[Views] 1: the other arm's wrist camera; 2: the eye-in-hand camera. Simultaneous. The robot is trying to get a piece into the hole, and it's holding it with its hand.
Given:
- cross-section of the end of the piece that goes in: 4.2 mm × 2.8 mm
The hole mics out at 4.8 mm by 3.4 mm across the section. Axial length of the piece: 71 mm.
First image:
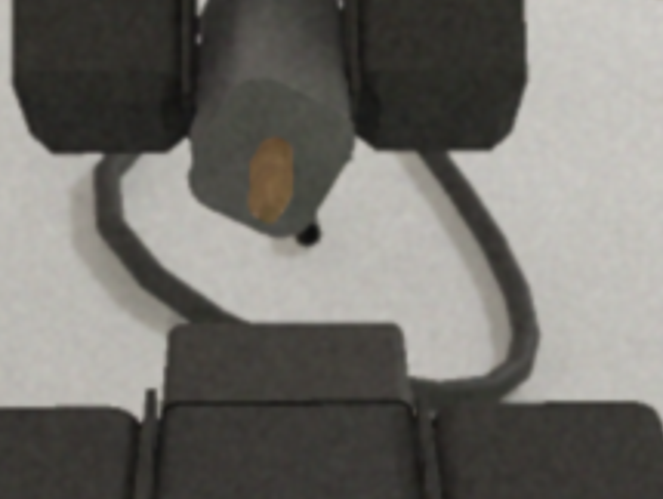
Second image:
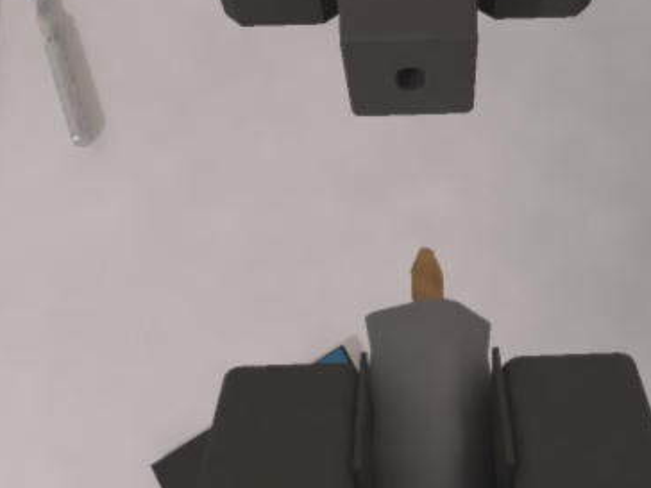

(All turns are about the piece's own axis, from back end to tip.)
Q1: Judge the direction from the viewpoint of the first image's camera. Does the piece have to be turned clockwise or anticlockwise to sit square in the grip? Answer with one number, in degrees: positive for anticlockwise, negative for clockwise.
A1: 28.7

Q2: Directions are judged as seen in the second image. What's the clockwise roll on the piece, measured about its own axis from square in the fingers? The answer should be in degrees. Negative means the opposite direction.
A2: -28.7
